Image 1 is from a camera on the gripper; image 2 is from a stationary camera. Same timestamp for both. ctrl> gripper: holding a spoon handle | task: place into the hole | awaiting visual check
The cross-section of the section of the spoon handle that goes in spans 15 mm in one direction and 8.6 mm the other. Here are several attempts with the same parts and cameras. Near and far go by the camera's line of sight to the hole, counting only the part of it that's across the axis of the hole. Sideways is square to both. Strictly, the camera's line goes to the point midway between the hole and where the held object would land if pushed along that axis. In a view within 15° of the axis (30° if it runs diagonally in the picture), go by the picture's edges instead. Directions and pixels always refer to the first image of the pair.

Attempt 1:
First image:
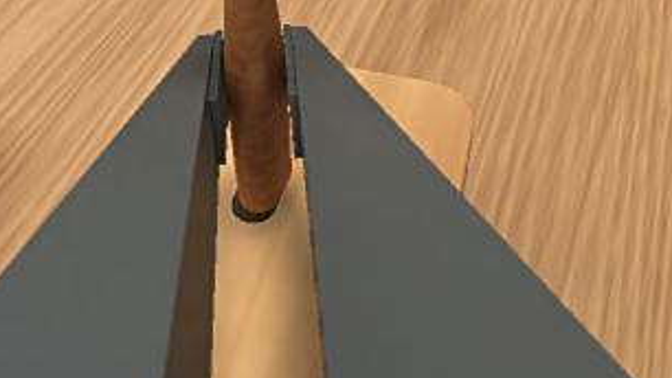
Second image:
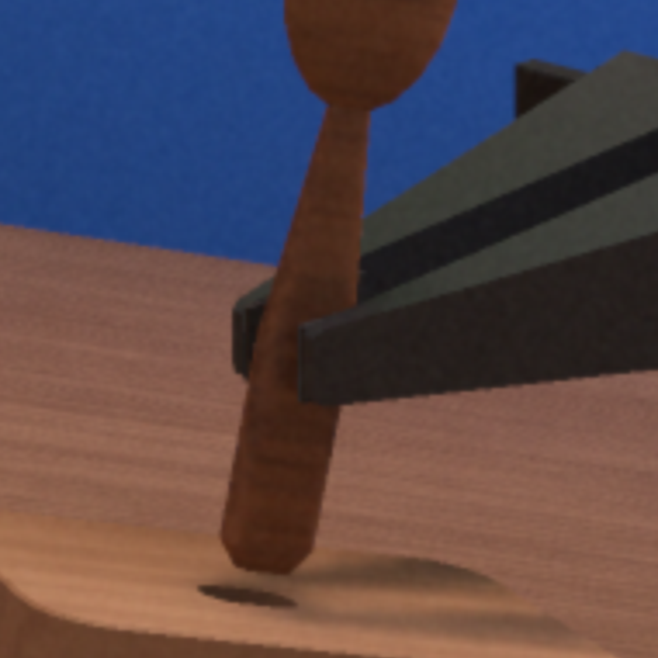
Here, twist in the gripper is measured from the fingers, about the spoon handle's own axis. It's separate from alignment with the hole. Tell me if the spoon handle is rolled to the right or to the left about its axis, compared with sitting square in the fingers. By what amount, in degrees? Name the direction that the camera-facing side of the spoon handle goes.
23.8 deg left

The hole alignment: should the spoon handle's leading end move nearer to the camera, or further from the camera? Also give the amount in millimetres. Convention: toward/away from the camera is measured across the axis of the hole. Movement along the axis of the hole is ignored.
4 mm further

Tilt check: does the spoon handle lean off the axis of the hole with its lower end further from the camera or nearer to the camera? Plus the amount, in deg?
0.3 deg further
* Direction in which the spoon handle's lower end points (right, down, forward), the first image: [0.06, 0.72, 0.69]

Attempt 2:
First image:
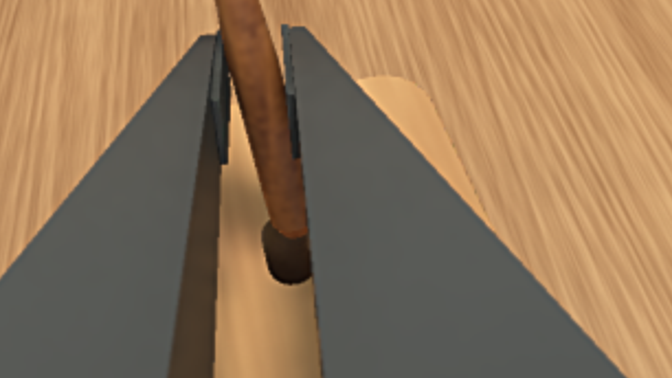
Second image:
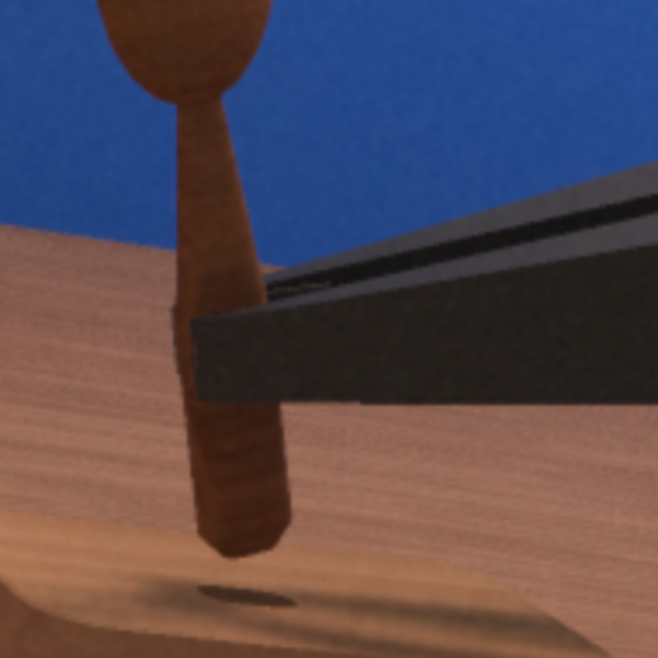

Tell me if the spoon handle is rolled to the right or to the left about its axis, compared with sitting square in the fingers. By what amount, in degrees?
9.3 deg right

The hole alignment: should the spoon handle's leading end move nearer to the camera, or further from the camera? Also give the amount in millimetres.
1 mm nearer

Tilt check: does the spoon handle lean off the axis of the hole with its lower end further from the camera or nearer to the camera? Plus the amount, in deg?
19.3 deg nearer
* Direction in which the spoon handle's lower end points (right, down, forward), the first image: [0.22, 0.88, 0.41]

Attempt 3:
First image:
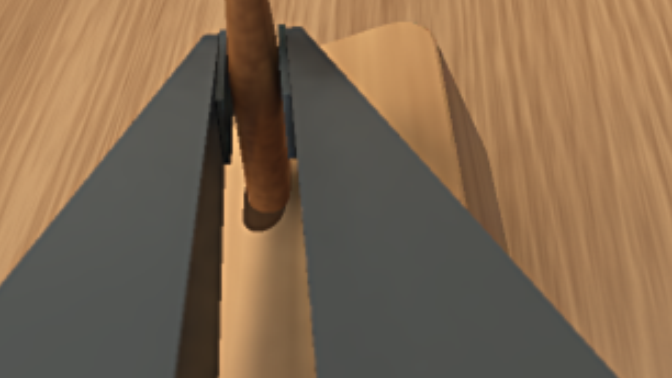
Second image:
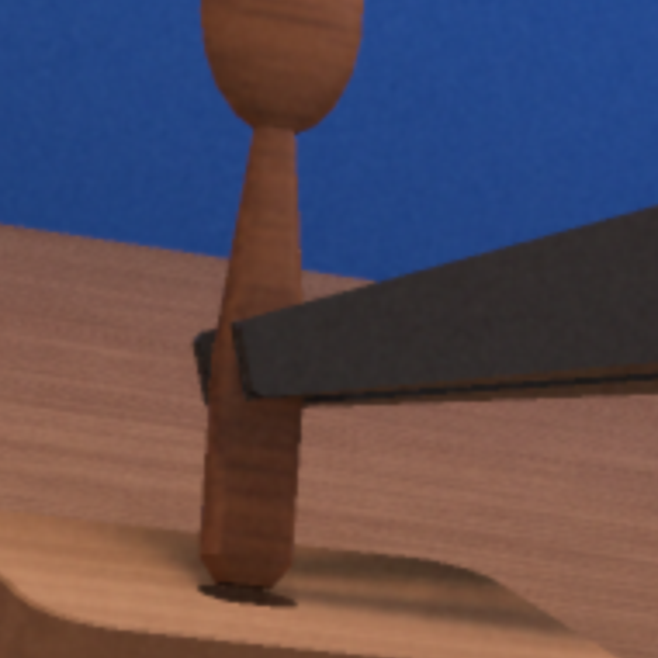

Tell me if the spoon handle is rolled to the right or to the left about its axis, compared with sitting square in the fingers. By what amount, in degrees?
5.2 deg left

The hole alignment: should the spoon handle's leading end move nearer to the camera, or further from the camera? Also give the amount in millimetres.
1 mm further

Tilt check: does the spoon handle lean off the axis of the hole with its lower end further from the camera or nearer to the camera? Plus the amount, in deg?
12.5 deg further
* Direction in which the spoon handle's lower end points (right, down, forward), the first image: [0.09, 0.71, 0.69]
